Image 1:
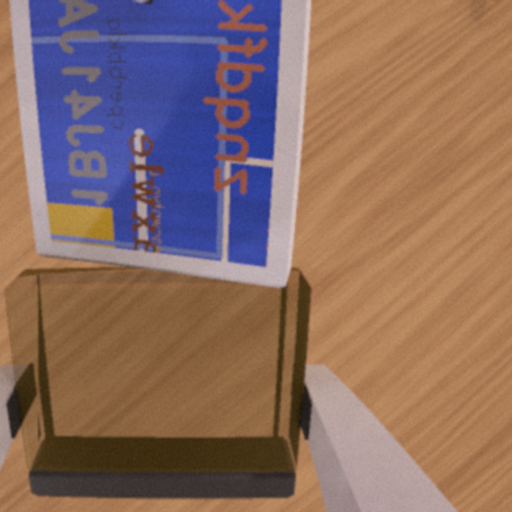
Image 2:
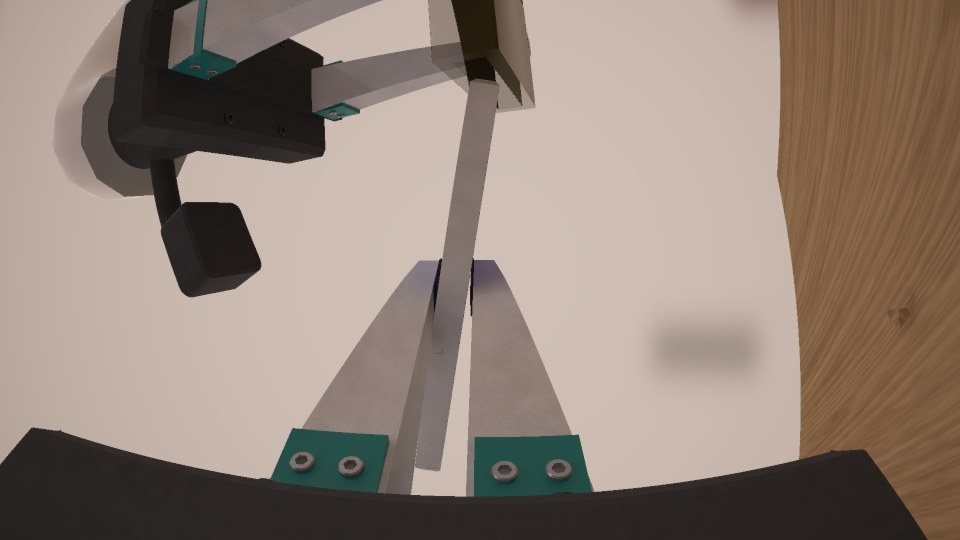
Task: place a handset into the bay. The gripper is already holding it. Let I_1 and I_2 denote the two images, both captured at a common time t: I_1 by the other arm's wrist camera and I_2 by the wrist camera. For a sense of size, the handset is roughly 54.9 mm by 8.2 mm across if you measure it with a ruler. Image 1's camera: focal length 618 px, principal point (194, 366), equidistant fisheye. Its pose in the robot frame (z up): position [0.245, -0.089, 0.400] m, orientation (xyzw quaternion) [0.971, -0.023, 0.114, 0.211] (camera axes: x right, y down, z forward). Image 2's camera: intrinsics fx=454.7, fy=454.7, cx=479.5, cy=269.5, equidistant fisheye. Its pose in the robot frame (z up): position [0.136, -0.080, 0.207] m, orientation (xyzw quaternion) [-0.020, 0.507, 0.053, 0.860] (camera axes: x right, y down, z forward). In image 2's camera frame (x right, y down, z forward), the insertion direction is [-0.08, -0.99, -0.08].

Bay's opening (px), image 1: (157, 277)
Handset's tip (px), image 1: (160, 264)
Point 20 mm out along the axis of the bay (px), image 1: (156, 187)
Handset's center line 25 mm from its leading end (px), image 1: (157, 153)
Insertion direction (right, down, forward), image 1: [0.00, 0.92, 0.40]
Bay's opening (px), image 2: (493, 88)
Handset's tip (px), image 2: (485, 100)
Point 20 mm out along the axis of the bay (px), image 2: (498, 146)
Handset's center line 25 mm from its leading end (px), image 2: (473, 173)
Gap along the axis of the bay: 3.6 mm
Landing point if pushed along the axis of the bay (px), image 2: (484, 90)
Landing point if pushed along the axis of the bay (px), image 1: (160, 281)
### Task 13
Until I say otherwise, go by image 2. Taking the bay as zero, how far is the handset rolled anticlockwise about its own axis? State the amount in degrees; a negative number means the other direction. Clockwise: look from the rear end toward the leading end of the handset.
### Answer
-15
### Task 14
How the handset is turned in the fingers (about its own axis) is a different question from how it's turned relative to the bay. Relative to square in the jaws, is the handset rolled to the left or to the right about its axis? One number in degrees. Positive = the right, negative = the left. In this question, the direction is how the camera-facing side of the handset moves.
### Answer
0
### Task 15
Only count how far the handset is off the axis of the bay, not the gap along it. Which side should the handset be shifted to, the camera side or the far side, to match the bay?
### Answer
The camera side, 1.4 mm.
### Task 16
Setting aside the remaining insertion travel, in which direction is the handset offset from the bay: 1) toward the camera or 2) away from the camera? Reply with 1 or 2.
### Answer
2
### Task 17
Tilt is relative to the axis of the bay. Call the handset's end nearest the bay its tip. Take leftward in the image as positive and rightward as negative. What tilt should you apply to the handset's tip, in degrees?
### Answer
14°
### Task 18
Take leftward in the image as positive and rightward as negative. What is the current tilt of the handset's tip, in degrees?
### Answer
-14°
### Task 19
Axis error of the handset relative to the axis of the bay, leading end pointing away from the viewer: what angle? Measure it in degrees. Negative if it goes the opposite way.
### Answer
-3
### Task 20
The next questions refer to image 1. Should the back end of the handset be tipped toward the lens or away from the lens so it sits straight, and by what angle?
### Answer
Away from the lens, 14°
